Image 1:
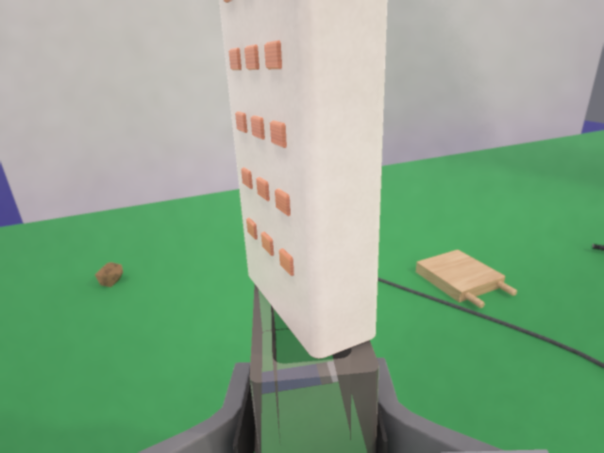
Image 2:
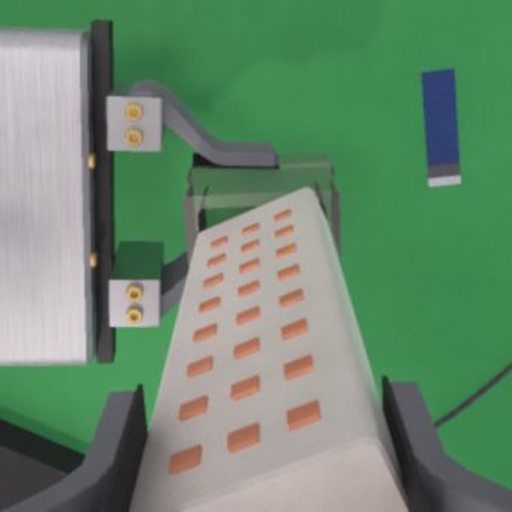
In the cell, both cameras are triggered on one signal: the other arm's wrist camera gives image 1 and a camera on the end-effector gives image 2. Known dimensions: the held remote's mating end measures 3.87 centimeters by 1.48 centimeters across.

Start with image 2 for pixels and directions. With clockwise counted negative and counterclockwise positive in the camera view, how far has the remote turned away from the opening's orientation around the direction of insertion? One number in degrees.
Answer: +22°
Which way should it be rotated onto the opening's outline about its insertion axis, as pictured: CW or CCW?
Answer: CW
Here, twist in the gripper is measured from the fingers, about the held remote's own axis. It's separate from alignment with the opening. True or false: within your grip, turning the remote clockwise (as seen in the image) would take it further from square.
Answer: False
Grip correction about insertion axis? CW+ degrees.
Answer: +22°
